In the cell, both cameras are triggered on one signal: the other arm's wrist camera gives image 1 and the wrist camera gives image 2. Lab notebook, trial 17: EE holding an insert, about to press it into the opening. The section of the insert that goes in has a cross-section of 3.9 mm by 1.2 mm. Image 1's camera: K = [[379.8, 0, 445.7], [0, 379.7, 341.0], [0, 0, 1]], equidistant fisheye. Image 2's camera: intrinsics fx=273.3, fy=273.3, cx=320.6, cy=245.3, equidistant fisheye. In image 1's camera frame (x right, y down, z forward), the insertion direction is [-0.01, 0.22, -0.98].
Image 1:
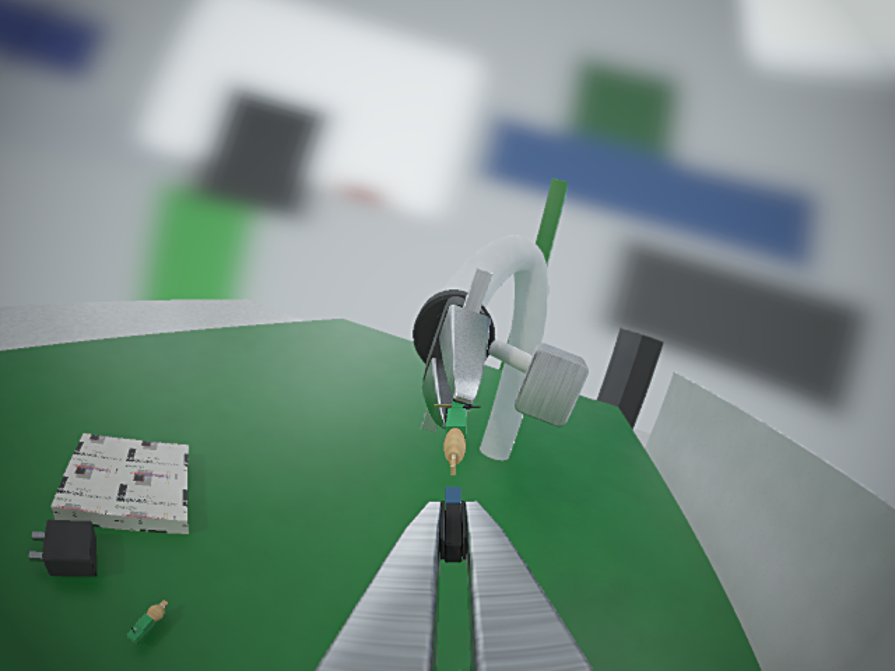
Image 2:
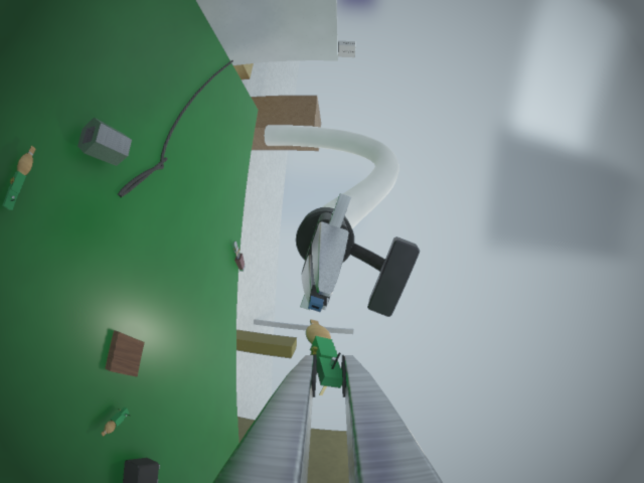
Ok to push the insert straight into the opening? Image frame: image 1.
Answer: Not yet. Tilt the insert's rear end 3° left and 11° to the far side, pivoting on its tip. Then guide it straight in.
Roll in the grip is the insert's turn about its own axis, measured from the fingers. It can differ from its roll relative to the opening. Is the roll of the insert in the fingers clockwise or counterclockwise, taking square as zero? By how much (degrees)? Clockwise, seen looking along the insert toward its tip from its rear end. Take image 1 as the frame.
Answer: Unclear from this view: probably between 43° clockwise and 12° clockwise. I'd look again from closer, or from another side.
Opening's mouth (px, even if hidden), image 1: (453, 496)
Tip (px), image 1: (452, 471)
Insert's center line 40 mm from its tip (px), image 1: (458, 404)
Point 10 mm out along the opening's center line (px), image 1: (453, 478)
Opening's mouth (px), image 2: (315, 307)
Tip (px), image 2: (313, 320)
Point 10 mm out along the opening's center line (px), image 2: (314, 316)
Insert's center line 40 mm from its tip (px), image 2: (331, 377)
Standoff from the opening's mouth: 14.2 mm
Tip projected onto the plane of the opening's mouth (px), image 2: (315, 307)
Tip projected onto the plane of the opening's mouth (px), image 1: (452, 497)
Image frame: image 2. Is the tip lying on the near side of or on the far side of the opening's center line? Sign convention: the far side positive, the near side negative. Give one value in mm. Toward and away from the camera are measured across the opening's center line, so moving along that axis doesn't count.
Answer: 0.1
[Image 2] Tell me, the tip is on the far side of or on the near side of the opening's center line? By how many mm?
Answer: Far side, 0.1 mm
